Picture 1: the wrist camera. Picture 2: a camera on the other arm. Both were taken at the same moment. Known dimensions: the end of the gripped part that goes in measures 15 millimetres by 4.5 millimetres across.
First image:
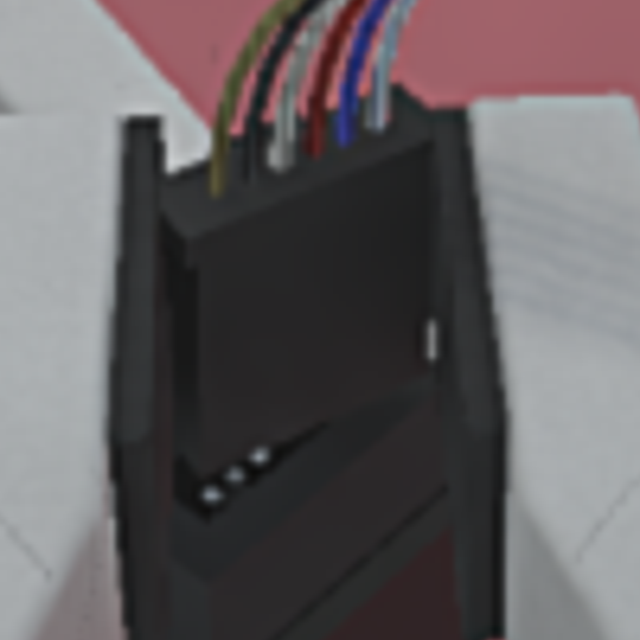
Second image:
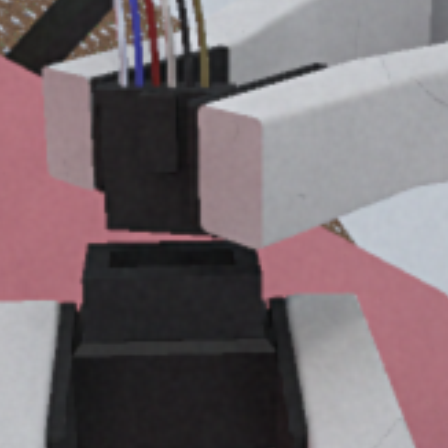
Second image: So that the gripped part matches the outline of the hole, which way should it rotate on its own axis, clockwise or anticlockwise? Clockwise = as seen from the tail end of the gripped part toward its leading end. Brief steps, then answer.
Across its leading end, its midline runs from [111, 224] to [229, 232]
Matched to the hole, that would run from [108, 230] to [230, 226]
So it's rolled about 15° clockwise
Answer: anticlockwise
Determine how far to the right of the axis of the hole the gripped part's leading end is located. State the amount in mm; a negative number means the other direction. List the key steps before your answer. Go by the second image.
Leading end at [169, 228], hole at [171, 258]
Gap along the axis ≈ 3.1 mm
Pushed straight in, it lands at [170, 251]
Its miss has a component of 1.1 px to the left
Scale that way ≈ 8.13 px/mm
Offset = 1.1 / 8.13 = 0.1 mm
Answer: -0.1
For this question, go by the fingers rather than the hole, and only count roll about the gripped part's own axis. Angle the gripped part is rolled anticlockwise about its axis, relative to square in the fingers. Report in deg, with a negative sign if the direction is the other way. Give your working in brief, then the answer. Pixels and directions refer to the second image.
Across its leading end, its midline runs from [111, 224] to [229, 232]
Square in the fingers, that would run from [128, 214] to [214, 242]
So it's rolled about 30° anticlockwise
Answer: 30
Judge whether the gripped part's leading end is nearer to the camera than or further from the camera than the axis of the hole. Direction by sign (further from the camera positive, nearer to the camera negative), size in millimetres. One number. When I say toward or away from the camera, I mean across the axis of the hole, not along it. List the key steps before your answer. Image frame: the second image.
The second image: leading end at [169, 228], hole at [171, 258]
The first image: leading end at [296, 403], hole at [270, 426]
Let g be the gap along the axis, d the offset away from the second image's camera, and s the offset to the right in the second image
s ≈ -0.1 mm
In the second image it looks 3.7 mm out along the axis: 0.91 g + 0.41 d = 3.7
In the first image it looks 1.2 mm out along the axis: 0.71 g - 0.5 d - 0.5 s = 1.2
Solving: g = 3.1 mm, d = 2.1 mm
Answer: 2.1
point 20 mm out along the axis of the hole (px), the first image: [258, 154]
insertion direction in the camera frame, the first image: [0.04, 0.88, 0.47]
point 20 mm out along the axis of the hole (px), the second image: [167, 101]
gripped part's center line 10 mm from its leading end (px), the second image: [166, 150]
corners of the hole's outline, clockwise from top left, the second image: [109, 251], [232, 248], [235, 264], [108, 267]
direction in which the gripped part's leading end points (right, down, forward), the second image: [0.04, 0.97, 0.25]
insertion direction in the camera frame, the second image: [0.03, 0.96, 0.28]
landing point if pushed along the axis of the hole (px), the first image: [298, 443]
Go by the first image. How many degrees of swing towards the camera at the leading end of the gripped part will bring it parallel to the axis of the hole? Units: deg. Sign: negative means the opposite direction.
1
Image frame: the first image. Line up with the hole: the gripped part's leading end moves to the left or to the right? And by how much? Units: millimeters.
1.6 mm left
